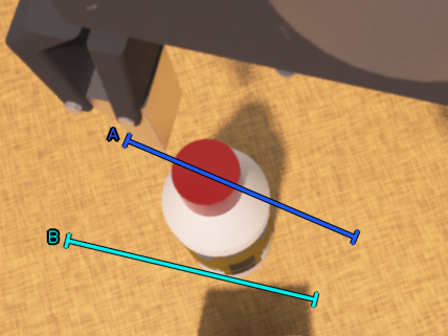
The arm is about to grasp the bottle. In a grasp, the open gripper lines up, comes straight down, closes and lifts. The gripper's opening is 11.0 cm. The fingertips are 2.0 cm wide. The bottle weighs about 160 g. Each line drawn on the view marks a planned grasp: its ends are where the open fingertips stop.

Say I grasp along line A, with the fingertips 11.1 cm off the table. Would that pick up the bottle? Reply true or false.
true
